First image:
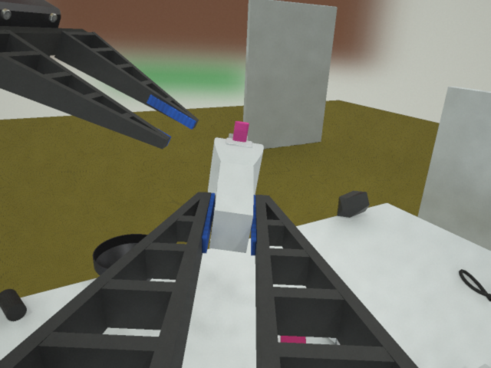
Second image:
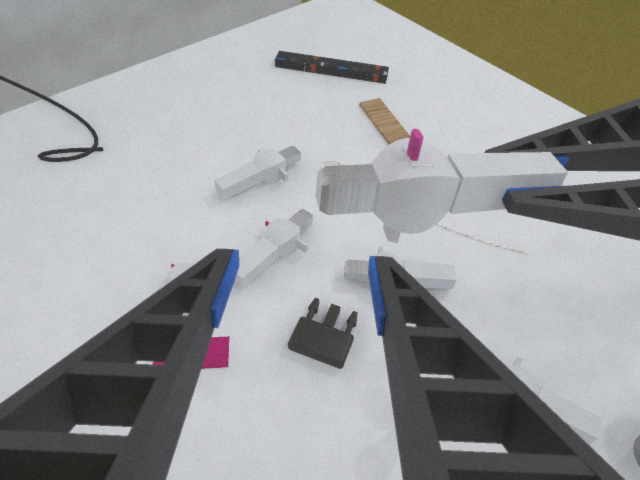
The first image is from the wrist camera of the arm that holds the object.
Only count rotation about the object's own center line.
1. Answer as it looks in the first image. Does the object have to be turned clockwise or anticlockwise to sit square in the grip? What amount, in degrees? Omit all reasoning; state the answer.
6° anticlockwise
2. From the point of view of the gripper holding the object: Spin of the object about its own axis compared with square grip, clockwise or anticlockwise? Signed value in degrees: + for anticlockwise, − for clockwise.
-6
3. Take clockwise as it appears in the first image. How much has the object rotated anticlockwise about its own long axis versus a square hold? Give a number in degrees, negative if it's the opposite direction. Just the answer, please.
-6
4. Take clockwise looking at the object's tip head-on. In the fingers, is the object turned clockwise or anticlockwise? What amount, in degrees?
6° anticlockwise
